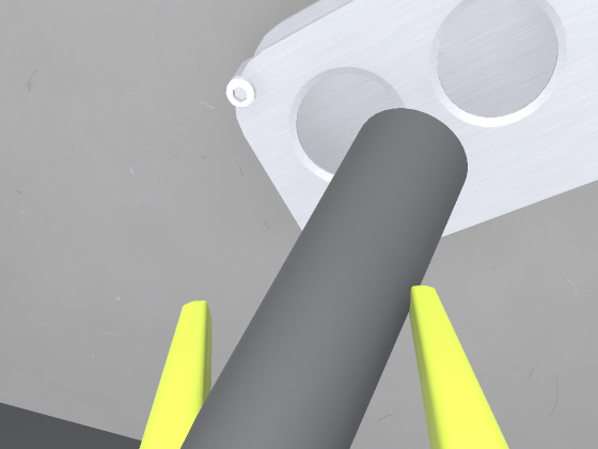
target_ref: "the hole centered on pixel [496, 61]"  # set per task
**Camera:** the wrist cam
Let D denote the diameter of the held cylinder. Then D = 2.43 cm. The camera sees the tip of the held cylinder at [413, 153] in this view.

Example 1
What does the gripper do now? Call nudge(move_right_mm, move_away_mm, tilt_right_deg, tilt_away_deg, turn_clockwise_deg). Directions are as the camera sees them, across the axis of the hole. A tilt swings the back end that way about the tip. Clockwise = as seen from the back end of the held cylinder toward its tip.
nudge(17.2, -9.7, 16, -13, 0)
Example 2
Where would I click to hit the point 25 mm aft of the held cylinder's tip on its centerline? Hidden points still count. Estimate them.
[372, 237]
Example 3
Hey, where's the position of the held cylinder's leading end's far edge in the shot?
[418, 192]
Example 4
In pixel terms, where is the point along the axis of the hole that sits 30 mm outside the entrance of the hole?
[502, 117]
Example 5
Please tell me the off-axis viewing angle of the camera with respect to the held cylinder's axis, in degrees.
42
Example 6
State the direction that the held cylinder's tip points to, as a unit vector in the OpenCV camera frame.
[0.38, -0.80, 0.47]
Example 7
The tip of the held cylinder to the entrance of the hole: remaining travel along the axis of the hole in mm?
22.6 mm
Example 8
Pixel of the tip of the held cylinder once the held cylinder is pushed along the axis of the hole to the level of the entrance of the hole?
[418, 110]
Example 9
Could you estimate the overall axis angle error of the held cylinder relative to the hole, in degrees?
20
